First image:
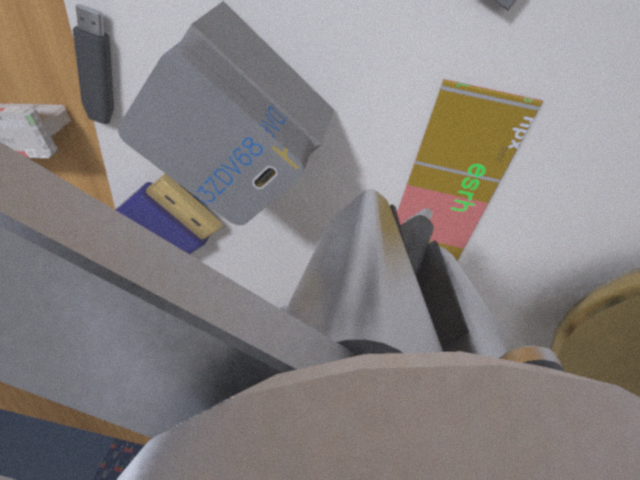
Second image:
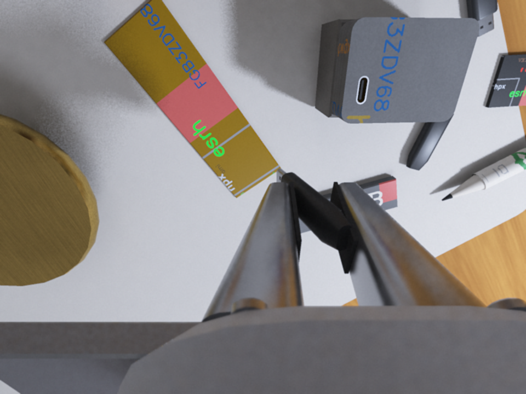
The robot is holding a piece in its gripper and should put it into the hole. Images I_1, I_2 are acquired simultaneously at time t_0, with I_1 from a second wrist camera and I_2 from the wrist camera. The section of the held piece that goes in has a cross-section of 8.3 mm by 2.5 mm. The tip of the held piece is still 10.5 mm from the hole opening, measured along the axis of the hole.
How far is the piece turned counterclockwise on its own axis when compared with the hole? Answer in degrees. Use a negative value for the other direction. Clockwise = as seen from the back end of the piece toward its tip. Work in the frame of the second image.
0
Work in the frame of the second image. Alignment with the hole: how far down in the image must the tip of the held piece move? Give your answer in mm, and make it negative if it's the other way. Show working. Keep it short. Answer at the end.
Tip at (279, 178), hole at (362, 90)
Gap along the axis ≈ 10.5 mm
Pushed straight in, it lands at (275, 168)
Its miss has a component of 76.1 px down in the image
Scale that way ≈ 2.65 px/mm
Offset = 76.1 / 2.65 = 28.7 mm
Answer: -28.7
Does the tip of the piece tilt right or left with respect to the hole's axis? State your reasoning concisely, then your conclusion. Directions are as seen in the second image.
Tip at (279, 178)
30 mm back along its center line: (323, 219)
If it were straight, that would be at (294, 223)
The difference has a component of 30.7 px right
At about 3.62 px/mm, that's 30.7 / 3.62 = 8.5 mm
Its back end leans asin(8.5 / 30) = 16° that way, so its tip points left
Answer: left
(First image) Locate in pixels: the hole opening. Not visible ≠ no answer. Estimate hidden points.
(264, 177)
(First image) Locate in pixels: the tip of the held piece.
(417, 218)
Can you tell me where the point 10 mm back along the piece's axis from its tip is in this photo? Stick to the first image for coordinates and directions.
(409, 237)
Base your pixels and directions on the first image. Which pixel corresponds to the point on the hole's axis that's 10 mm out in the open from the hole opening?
(253, 199)
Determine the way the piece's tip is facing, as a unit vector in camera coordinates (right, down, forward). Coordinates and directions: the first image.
[0.38, -0.47, 0.80]
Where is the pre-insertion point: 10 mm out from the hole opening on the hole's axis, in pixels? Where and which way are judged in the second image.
(374, 94)
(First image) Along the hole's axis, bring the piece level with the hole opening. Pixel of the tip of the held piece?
(418, 193)
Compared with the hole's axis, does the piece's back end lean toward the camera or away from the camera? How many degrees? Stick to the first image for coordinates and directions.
9 deg toward
